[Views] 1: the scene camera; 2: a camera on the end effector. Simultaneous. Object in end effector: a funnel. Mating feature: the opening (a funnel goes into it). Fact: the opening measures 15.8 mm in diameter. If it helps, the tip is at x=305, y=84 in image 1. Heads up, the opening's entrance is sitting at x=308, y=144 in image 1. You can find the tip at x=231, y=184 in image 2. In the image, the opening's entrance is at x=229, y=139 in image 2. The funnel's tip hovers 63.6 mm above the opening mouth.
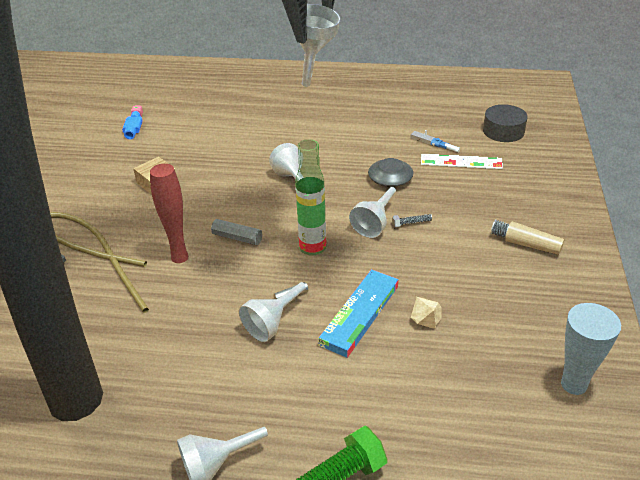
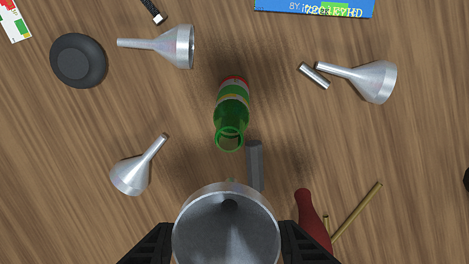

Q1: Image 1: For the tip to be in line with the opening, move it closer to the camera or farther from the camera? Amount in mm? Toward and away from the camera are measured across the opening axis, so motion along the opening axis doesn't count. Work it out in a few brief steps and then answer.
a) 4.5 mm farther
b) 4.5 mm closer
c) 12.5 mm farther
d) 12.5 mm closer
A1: Image 1: tip at x=305, y=84, opening at x=308, y=144
Image 2: tip at x=231, y=184, opening at x=229, y=139
Let g be the gap along the axis, d the offset away from image 1's camera, and s the offset to the right in image 1
s ≈ 0.4 mm
In image 1 it looks 51.2 mm out along the axis: 0.84 g + 0.54 d = 51.2
In image 2 it looks 3.5 mm across the axis (right is positive): -0.82 d - 0.57 s = 3.5
Solving: g = 63.9 mm, d = -4.5 mm
Answer: a

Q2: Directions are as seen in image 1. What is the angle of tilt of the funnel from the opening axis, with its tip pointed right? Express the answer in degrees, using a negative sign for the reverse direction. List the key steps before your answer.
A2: Tip at x=305, y=84
50 mm back along its center line: x=313, y=31
If it were straight, that would be at x=303, y=28
The difference has a component of 10.1 px right
At about 1.24 px/mm, that's 10.1 / 1.24 = 8.1 mm
Its back end leans asin(8.1 / 50) = 9° that way, so its tip points left
Answer: -9

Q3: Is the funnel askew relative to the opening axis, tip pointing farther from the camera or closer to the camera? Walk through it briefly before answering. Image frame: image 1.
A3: Tip at x=305, y=84
50 mm back along its center line: x=313, y=31
If it were straight, that would be at x=303, y=28
The difference has a component of 2.5 px closer to the camera
At about 0.52 px/mm, that's 2.5 / 0.52 = 4.8 mm
Its back end leans asin(4.8 / 50) = 6° that way, so its tip points farther from the camera
Answer: Farther
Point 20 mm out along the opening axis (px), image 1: x=307, y=125
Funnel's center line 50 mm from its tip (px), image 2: x=227, y=226
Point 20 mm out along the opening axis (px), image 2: x=227, y=152
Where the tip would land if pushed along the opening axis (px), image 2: x=234, y=136
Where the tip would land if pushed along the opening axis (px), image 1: x=308, y=147
